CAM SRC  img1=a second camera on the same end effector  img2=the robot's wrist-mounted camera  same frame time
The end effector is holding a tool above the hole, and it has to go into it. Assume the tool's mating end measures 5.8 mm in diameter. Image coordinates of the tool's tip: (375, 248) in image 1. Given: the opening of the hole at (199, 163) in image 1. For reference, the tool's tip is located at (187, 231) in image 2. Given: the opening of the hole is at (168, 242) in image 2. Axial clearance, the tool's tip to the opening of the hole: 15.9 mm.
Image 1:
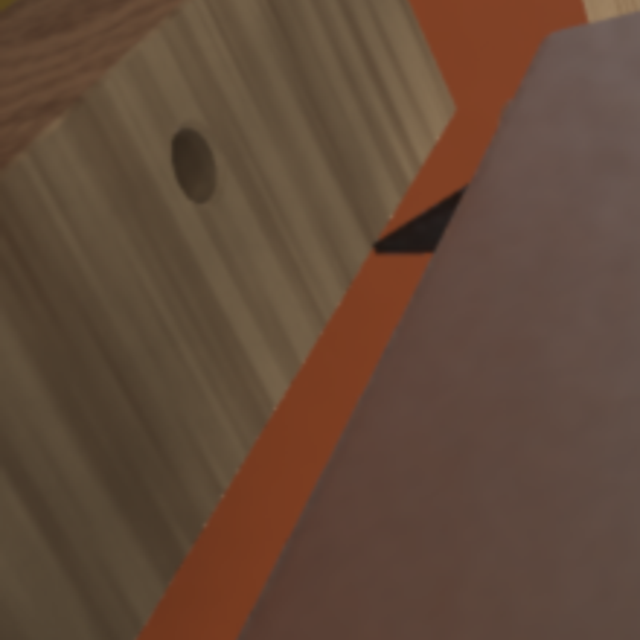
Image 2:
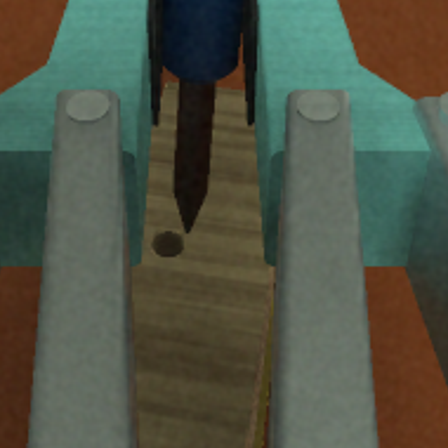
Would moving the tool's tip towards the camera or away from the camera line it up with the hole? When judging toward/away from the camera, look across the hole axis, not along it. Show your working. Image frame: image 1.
Image 1: leading end at (375, 248), hole at (199, 163)
Image 2: leading end at (187, 231), hole at (168, 242)
Let g be the gap along the axis, d the offset away from image 1's camera, and s the offset downward in image 1
s ≈ 9.5 mm
In image 1 it looks 9.8 mm out along the axis: 0.86 g + 0.52 d - 0.02 s = 9.8
In image 2 it looks 3.3 mm across the axis (right is positive): 0.61 d + 0.79 s = 3.3
Solving: g = 15.8 mm, d = -6.9 mm
=> Away
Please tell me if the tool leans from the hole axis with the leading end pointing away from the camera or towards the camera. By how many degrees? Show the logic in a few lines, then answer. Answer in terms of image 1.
Leading end at (375, 248)
10 mm back along its center line: (508, 208)
If it were straight, that would be at (503, 216)
The difference has a component of 9.0 px away from the camera
At about 5.53 px/mm, that's 9.0 / 5.53 = 1.6 mm
Its back end leans asin(1.6 / 10) = 9° that way, so its leading end points towards the camera
=> 9° towards
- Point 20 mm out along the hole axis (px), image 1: (436, 101)
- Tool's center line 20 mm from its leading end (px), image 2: (194, 131)
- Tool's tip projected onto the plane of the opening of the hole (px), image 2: (188, 293)
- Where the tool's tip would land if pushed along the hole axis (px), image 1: (176, 298)
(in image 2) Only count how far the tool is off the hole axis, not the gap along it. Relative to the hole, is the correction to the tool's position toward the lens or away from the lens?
Away from the lens
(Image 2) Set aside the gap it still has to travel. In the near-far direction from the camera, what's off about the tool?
It's too near the camera.
